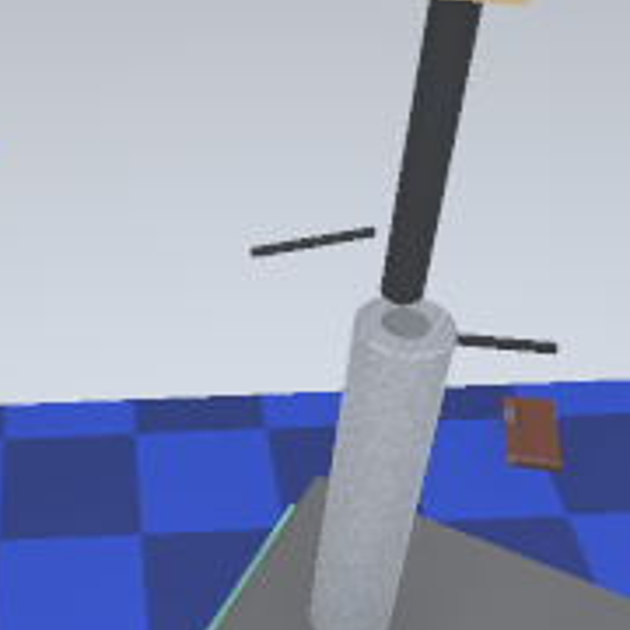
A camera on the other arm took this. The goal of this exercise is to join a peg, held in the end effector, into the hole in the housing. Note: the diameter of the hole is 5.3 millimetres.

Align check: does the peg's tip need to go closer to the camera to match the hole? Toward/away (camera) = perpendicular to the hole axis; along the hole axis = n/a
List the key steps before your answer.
Tip at (401, 296), hole at (406, 323)
Gap along the axis ≈ 7.2 mm
Pushed straight in, it lands at (390, 351)
Its miss has a component of 30.5 px closer to the camera
Scale that way ≈ 5.91 px/mm
Offset = 30.5 / 5.91 = 5.2 mm
Answer: no

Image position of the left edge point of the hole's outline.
(381, 319)

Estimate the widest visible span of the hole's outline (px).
50 px

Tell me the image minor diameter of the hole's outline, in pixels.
30 px

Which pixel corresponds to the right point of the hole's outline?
(431, 327)

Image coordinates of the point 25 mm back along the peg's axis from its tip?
(445, 59)

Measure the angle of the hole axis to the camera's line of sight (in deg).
52°

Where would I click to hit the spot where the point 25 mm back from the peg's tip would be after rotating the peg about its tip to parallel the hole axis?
(445, 59)
